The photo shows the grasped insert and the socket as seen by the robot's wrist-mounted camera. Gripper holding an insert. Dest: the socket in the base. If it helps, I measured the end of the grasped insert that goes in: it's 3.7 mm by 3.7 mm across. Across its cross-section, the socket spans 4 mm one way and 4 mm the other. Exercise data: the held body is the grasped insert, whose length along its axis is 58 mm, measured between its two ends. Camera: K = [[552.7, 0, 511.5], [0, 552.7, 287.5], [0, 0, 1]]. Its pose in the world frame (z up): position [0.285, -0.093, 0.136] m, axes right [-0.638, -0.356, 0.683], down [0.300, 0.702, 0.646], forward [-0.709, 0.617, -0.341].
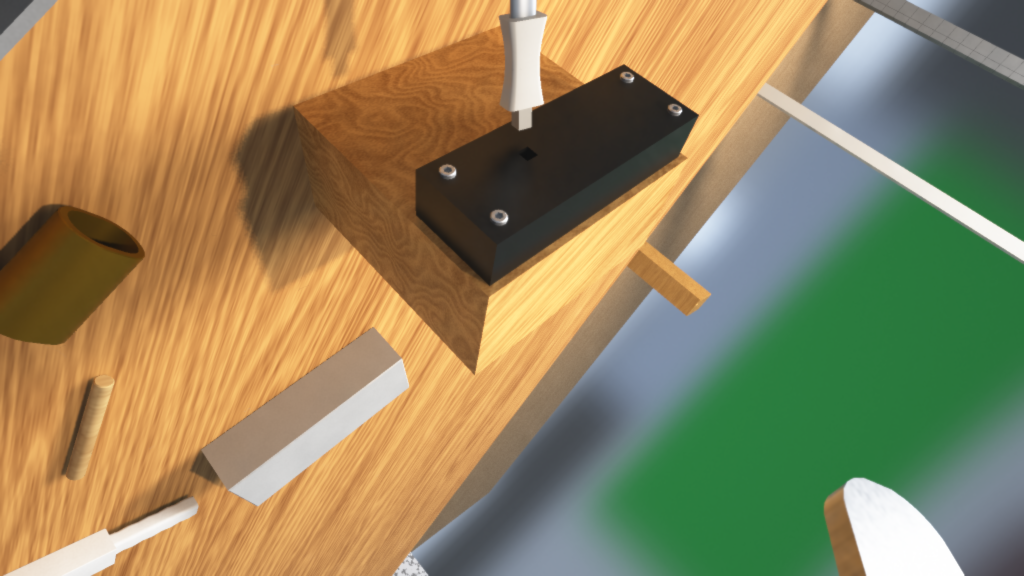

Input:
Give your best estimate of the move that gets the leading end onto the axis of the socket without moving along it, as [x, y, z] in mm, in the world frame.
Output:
[1.6, 0.5, 5.1]
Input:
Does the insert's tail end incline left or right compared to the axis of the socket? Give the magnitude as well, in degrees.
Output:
9° left
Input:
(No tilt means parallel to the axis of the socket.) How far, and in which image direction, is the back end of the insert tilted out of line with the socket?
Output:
9° to the left
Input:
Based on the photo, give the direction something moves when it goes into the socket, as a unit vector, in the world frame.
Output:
[-0.32, 0.95, 0.00]
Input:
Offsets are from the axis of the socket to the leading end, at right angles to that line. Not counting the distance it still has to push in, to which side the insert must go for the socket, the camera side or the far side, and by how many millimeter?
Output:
To the camera side, 4.5 mm.
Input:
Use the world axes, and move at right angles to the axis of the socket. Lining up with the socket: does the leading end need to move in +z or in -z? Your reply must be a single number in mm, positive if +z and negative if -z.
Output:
5.1
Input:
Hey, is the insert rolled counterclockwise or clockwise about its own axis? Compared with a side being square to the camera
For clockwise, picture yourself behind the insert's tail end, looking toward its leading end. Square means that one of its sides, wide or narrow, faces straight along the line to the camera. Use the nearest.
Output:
Counterclockwise
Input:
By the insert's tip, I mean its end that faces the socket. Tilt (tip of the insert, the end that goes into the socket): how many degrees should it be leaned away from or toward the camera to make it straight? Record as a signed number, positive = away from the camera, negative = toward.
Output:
13°
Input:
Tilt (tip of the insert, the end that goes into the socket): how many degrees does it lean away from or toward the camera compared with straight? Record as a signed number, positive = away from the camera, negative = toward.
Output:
-13°
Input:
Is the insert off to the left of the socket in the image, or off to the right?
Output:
It's off to the left.
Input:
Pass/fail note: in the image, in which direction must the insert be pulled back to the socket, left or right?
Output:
Right
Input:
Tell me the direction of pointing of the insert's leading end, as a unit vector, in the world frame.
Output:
[-0.24, 0.94, 0.26]
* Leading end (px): (521, 126)
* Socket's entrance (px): (527, 153)
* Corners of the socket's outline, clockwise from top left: (516, 152), (527, 146), (538, 155), (527, 161)
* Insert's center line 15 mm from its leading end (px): (522, 66)
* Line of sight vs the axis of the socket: 50°
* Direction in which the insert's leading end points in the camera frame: [0.00, 0.75, 0.66]
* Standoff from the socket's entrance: 4.5 mm
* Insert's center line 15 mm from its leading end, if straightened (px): (530, 74)
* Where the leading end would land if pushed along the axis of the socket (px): (518, 140)
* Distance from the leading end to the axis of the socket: 5.4 mm
